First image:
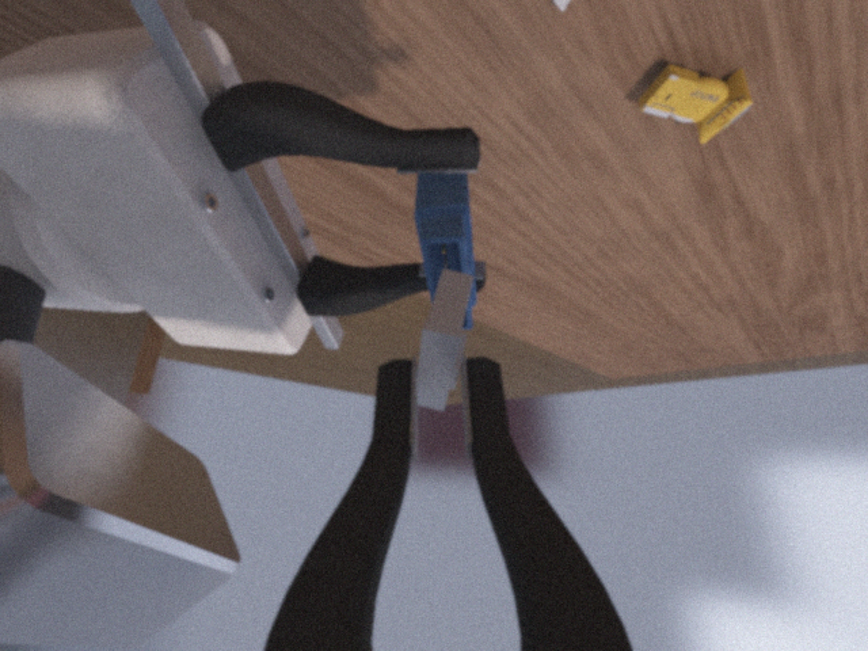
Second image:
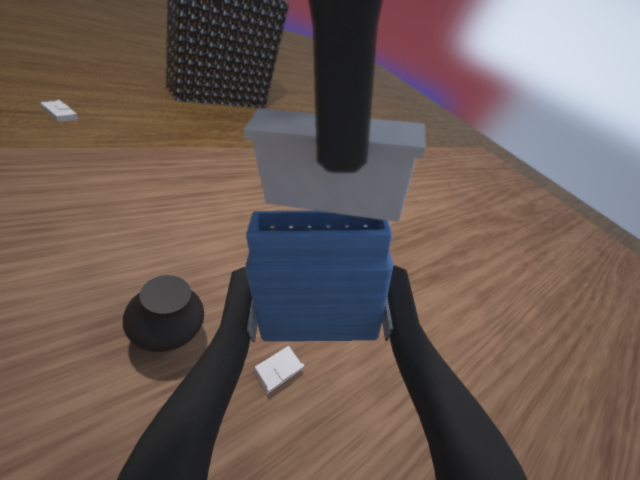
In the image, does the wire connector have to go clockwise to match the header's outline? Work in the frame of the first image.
No.
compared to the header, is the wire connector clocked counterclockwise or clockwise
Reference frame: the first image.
clockwise
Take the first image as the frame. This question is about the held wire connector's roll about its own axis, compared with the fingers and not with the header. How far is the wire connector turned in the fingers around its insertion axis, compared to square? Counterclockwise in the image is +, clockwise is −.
-6.5°
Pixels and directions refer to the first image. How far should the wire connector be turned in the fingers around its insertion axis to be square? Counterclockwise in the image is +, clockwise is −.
6.5°
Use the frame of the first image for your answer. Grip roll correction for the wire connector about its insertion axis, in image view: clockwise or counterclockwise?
counterclockwise
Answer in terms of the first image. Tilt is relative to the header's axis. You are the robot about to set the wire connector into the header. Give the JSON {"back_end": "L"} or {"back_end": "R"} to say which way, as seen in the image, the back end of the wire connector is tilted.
{"back_end": "L"}
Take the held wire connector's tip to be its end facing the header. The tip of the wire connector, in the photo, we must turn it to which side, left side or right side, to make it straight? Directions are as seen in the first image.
left
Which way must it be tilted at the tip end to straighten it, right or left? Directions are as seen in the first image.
left
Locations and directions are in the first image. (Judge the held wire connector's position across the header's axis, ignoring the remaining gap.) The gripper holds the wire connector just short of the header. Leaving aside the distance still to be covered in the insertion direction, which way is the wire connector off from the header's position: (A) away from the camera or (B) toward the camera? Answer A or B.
A
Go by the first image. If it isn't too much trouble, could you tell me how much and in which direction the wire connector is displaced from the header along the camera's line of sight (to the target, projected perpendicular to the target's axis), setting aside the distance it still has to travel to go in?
3.0 mm away from the camera
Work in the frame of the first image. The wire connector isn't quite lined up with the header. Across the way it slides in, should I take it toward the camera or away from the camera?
toward
